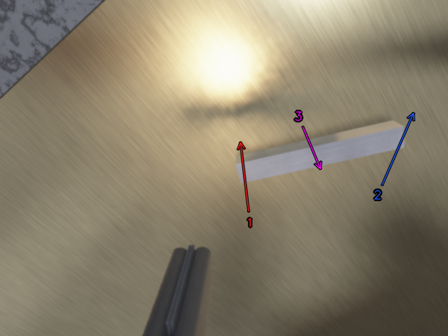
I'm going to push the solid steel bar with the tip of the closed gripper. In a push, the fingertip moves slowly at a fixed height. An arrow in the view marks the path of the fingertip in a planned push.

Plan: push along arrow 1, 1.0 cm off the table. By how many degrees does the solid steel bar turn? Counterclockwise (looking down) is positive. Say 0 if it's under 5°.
-26
